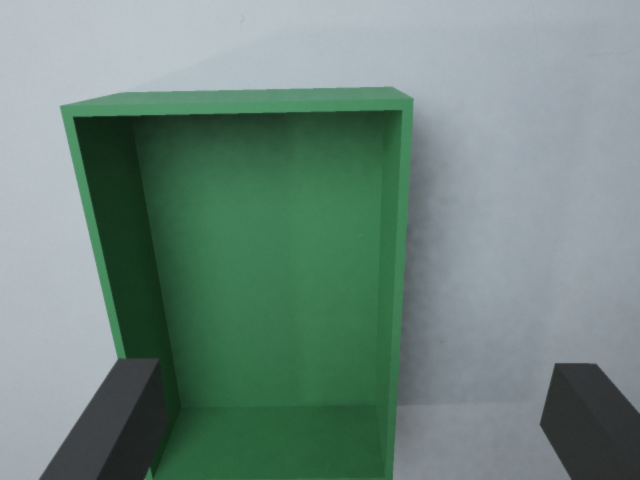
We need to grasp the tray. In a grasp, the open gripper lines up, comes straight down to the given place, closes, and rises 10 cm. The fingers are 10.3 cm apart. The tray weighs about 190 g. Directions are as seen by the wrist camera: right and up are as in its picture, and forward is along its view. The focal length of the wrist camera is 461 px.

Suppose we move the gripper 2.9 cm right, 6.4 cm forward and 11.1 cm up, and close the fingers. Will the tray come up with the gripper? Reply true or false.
false

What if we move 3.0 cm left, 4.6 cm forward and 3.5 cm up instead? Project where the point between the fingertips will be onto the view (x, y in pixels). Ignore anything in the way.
(265, 255)

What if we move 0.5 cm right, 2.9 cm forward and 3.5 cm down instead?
(364, 464)

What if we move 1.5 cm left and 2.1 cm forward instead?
(302, 367)

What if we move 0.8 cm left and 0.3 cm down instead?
(325, 400)

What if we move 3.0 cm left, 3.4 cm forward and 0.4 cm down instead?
(260, 368)

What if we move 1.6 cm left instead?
(294, 388)

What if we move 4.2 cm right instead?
(510, 388)

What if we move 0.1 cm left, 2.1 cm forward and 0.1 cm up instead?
(347, 363)
